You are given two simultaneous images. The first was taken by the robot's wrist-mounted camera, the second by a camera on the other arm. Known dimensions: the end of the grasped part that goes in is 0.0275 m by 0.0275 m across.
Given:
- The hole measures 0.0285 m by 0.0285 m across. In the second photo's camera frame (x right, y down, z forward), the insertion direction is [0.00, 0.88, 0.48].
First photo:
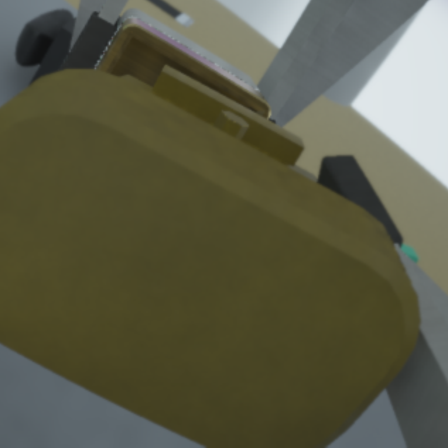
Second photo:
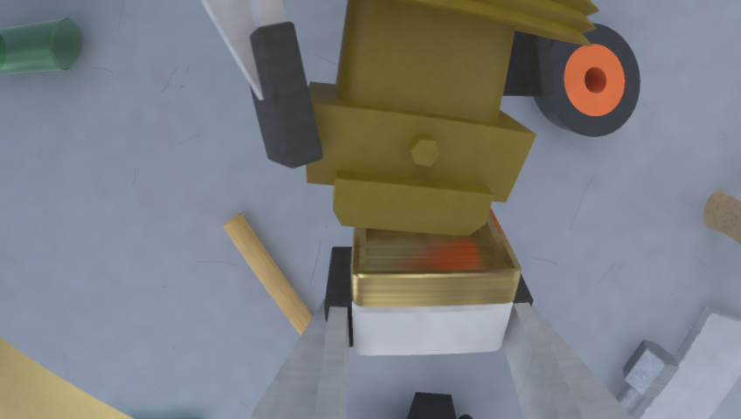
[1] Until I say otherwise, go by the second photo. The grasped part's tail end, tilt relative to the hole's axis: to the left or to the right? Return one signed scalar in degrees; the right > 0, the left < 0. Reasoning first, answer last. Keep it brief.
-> Tip at (398, 202)
30 mm back along its center line: (423, 56)
If it were straight, that would be at (402, 55)
The difference has a component of 21.4 px to the right
At about 5.51 px/mm, that's 21.4 / 5.51 = 3.9 mm
Its tail end leans asin(3.9 / 30) = 7° that way, so its tip points to the left
Answer: 7
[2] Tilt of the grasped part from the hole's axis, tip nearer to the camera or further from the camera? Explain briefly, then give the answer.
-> If it were straight, the grasped part would be seen about 62° from end-on
It's seen about 66° from end-on
Its tail end leans 66 - 62 = 4° further from the camera, so its tip points nearer to the camera
Answer: nearer
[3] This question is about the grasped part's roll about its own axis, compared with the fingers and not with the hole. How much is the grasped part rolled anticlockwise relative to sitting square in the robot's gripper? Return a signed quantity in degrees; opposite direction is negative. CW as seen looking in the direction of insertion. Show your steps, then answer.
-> Across its tip, its midline runs from (340, 197) to (452, 208)
Square in the fingers, that would run from (347, 210) to (441, 196)
So it's rolled about 27° clockwise
Answer: -27
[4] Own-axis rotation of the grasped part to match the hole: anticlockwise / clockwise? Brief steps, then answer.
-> Across its tip, its midline runs from (340, 197) to (452, 208)
Matched to the hole, that would run from (341, 195) to (453, 209)
So it's rolled about 4° anticlockwise
Answer: clockwise
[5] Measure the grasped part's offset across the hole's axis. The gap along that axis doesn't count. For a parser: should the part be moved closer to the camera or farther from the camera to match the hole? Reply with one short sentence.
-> It should be moved farther from the camera.
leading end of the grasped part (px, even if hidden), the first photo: (198, 159)
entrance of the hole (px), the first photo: (158, 136)
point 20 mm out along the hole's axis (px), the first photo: (161, 174)
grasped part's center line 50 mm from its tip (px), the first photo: (173, 294)
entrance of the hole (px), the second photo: (430, 228)
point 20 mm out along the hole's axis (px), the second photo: (436, 142)
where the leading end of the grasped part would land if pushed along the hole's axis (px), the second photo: (397, 233)
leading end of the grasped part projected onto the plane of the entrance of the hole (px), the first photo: (195, 146)
